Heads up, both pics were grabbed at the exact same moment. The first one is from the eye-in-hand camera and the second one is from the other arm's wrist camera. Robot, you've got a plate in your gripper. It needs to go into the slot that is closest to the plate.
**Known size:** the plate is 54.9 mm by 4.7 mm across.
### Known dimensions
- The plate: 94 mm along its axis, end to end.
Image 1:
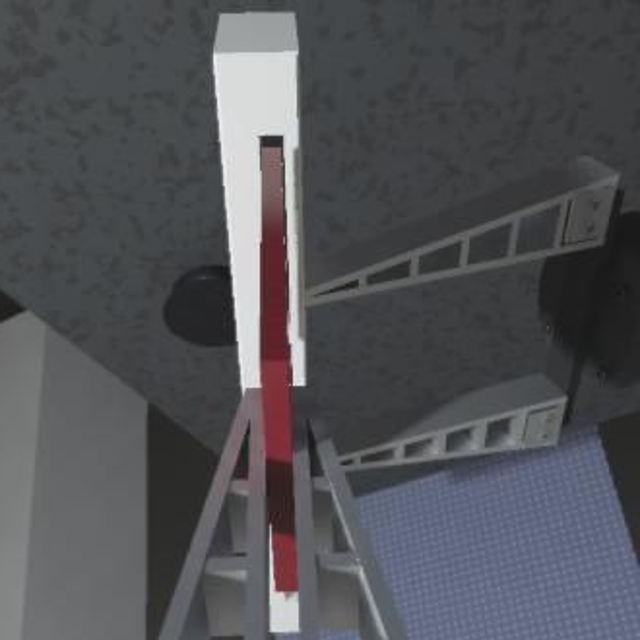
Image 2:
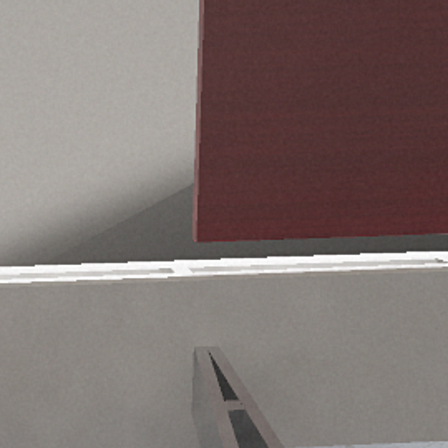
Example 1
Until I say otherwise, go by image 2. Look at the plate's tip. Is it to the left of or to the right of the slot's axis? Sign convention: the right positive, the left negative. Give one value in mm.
0.0
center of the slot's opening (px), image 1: (276, 242)
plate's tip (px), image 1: (276, 253)
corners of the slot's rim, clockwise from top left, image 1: (258, 135), (283, 134), (291, 333), (269, 333)
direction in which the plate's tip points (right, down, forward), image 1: [-0.05, -0.66, 0.75]
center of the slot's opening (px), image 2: (318, 265)
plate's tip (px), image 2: (320, 236)
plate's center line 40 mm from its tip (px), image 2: (341, 25)
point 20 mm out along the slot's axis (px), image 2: (327, 168)
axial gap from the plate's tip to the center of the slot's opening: 6.2 mm
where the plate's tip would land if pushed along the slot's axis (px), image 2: (318, 265)
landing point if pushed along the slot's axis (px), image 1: (276, 242)
